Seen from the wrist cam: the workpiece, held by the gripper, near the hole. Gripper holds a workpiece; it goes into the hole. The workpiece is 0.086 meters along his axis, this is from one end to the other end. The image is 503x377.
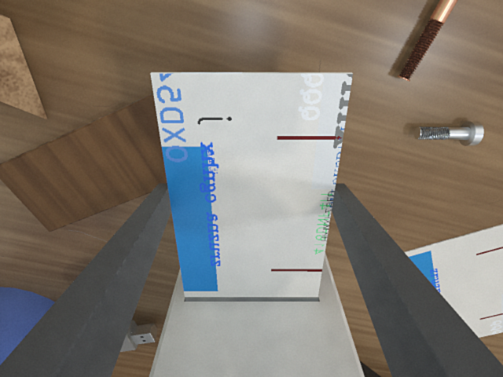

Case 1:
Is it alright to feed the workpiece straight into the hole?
Yes. It's lined up and straight, so push it straight in.
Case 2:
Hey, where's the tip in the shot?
(251, 296)
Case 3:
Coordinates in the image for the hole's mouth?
(251, 299)
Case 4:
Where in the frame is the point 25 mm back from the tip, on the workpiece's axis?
(251, 248)
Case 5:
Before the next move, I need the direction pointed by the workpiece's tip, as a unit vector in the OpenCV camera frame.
[0.00, 0.87, 0.49]
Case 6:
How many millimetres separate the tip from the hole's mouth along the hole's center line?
1.8 mm
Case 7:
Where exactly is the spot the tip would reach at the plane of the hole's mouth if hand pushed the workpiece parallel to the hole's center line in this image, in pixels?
(251, 299)
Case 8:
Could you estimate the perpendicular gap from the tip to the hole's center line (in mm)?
0.2
